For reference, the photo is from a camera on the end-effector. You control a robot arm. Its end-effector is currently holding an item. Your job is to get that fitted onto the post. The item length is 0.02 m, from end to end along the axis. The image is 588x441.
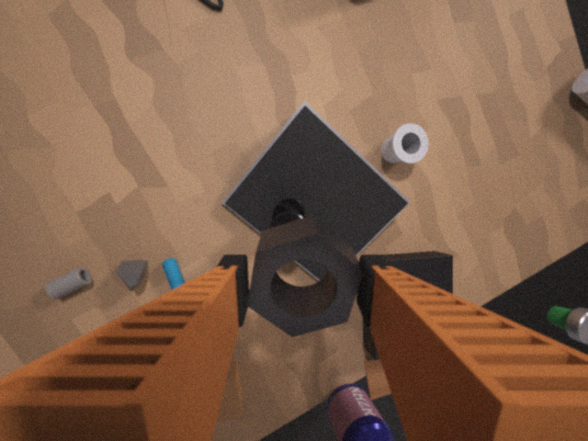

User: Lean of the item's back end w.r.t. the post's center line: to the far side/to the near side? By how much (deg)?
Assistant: 4° to the far side

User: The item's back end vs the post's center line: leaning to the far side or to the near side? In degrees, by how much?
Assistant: 4° to the far side

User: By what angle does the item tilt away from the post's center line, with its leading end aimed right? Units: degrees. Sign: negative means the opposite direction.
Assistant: 0
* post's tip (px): (288, 231)
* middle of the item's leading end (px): (302, 262)
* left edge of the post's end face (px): (270, 231)
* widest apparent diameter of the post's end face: 37 px
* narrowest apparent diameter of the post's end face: 35 px
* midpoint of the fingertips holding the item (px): (303, 279)
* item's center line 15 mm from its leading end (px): (303, 281)
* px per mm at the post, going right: 1.7
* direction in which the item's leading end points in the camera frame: [0.00, -0.34, 0.94]
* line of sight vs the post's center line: 18°
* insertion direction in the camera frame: [0.00, -0.27, 0.96]
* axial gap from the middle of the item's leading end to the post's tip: 43 mm
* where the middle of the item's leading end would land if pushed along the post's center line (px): (300, 231)
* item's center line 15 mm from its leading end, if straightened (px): (303, 278)
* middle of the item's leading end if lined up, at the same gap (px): (286, 262)
